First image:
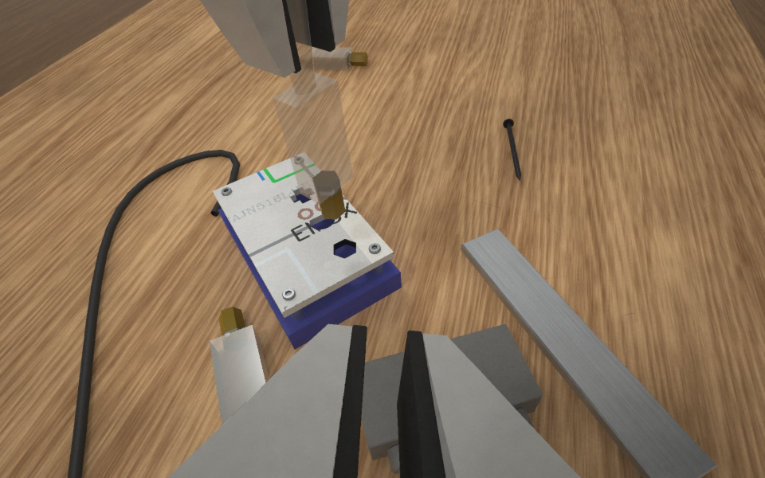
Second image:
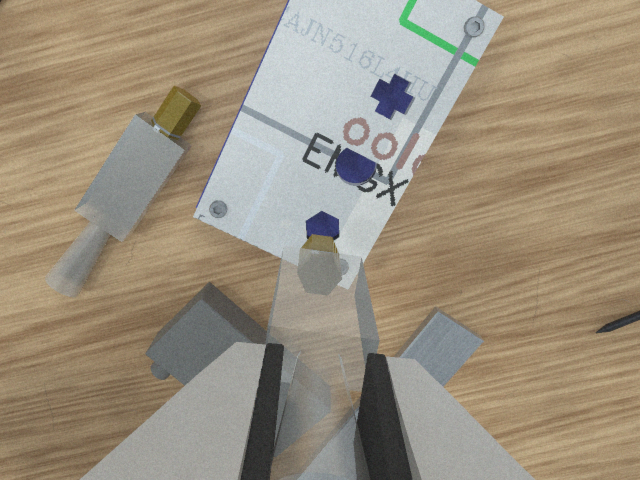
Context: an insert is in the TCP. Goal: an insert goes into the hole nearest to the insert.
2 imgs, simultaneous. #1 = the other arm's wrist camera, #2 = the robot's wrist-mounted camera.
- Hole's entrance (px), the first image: [344, 248]
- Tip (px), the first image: [333, 211]
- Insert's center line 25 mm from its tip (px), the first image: [321, 157]
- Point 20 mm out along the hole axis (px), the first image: [337, 214]
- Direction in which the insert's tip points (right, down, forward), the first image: [0.07, 0.66, 0.74]
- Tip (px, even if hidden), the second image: [319, 251]
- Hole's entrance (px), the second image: [322, 229]
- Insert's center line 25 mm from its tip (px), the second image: [319, 293]
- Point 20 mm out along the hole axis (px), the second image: [323, 253]
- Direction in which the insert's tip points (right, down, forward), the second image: [0.00, -0.32, 0.95]
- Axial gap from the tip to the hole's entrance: 0.0217 m
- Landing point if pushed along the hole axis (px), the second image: [319, 225]
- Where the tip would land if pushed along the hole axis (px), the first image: [341, 249]
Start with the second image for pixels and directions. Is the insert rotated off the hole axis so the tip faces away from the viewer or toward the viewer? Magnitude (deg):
0.0°
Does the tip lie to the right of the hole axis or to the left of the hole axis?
Left
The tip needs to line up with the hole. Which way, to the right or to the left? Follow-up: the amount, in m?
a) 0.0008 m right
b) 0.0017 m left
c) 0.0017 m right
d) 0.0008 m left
a
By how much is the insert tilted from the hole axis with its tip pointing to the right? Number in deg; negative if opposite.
0.0
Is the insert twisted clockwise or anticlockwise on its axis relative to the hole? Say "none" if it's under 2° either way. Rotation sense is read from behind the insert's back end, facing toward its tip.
Anticlockwise
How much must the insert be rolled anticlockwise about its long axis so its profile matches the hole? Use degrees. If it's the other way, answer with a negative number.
-18.6
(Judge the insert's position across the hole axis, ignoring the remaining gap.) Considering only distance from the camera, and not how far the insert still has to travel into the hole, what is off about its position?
It is too close to the camera
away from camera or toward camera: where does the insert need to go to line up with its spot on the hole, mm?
away from camera, 1.1 mm
